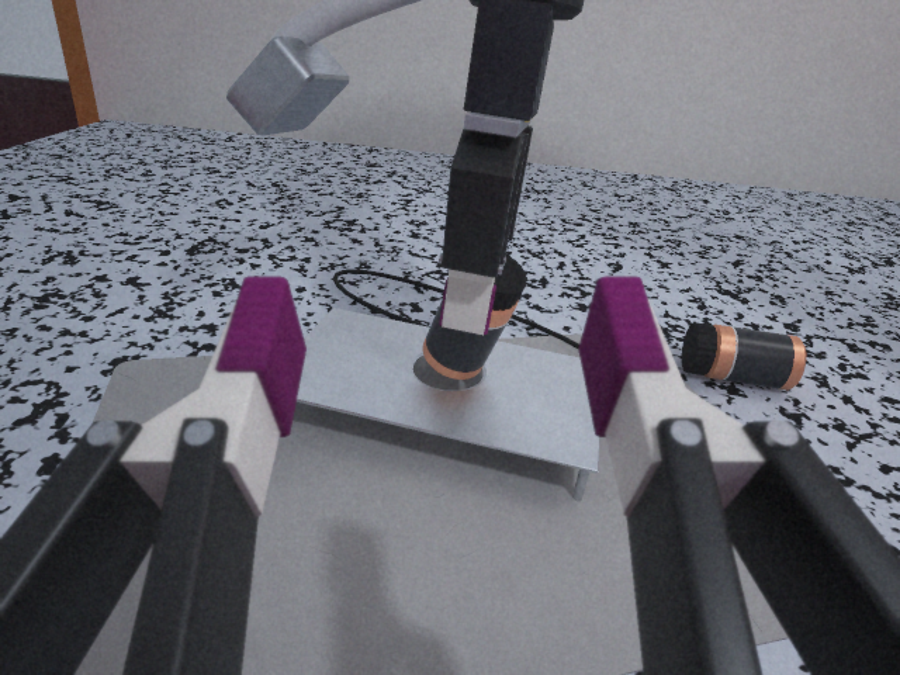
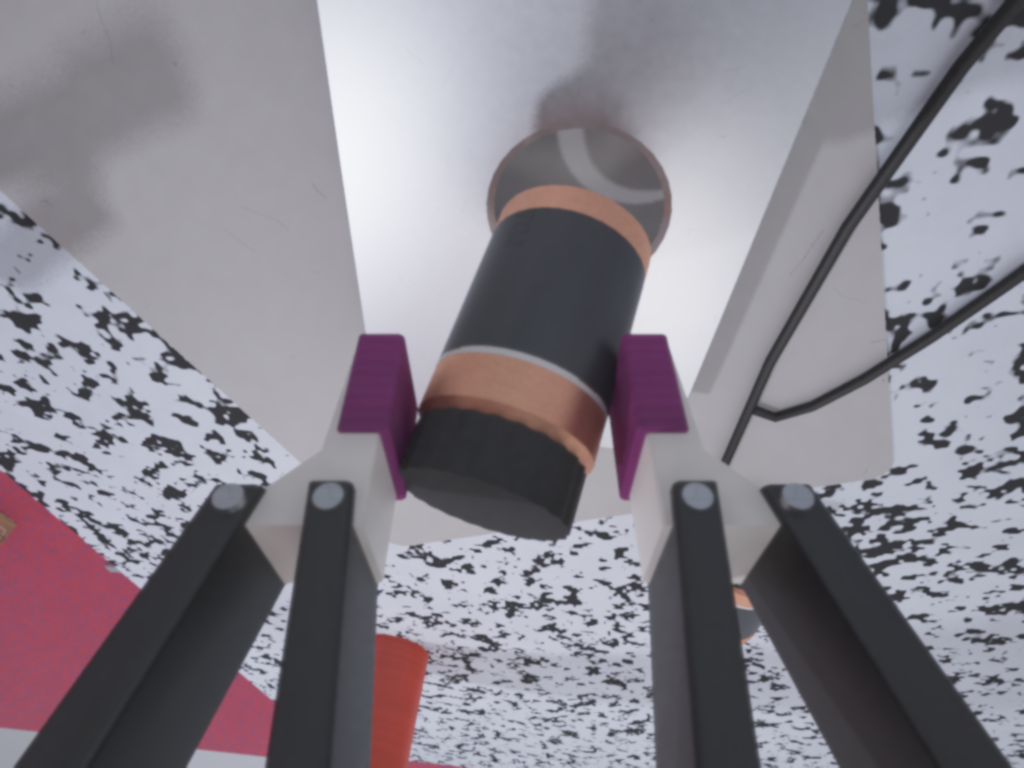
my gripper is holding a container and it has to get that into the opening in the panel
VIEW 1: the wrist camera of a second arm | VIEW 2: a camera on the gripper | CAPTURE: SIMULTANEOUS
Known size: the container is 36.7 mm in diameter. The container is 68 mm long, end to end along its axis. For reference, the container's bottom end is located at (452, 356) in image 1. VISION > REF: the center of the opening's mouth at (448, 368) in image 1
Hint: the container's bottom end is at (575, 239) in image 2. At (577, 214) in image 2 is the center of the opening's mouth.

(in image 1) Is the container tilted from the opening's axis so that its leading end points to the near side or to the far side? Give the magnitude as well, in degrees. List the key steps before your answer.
Leading end at (452, 356)
10 mm back along its center line: (457, 345)
If it were straight, that would be at (453, 341)
The difference has a component of 2.1 px to the near side
At about 0.9 px/mm, that's 2.1 / 0.9 = 2.3 mm
Its rear end leans asin(2.3 / 10) = 13° that way, so its leading end points to the far side
Final answer: Far side, 13°

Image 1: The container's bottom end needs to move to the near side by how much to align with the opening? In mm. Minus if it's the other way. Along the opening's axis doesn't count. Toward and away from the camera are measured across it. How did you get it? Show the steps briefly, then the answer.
Image 1: leading end at (452, 356), opening at (448, 368)
Image 2: leading end at (575, 239), opening at (577, 214)
Let g be the gap along the axis, d the offset away from image 1's camera, and s the offset to the right in image 1
s ≈ 1.4 mm
In image 1 it looks 7.2 mm out along the axis: 0.84 g + 0.55 d = 7.2
In image 2 it looks -0.1 mm across the axis (right is positive): 0.99 d + 0.12 s = -0.1
Solving: g = 8.7 mm, d = -0.3 mm
Final answer: -0.3

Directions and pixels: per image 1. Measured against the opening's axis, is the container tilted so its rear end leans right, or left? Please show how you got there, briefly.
Leading end at (452, 356)
10 mm back along its center line: (457, 345)
If it were straight, that would be at (453, 341)
The difference has a component of 4.4 px right
At about 1.76 px/mm, that's 4.4 / 1.76 = 2.5 mm
Its rear end leans asin(2.5 / 10) = 14° that way, so its leading end points left
Final answer: Right
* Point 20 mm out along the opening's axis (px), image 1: (451, 339)
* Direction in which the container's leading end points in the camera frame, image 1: [-0.31, 0.67, 0.67]
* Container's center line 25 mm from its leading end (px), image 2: (545, 324)
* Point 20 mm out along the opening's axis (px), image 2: (573, 262)
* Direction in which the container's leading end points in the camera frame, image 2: [0.31, -0.86, 0.42]
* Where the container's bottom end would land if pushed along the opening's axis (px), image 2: (576, 219)
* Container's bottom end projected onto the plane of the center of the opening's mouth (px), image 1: (450, 369)

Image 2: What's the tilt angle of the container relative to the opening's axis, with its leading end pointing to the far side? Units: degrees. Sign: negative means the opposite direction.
-17

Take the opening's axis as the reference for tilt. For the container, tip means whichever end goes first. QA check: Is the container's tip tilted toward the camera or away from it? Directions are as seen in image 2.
The tip is tilted 17° toward the camera.
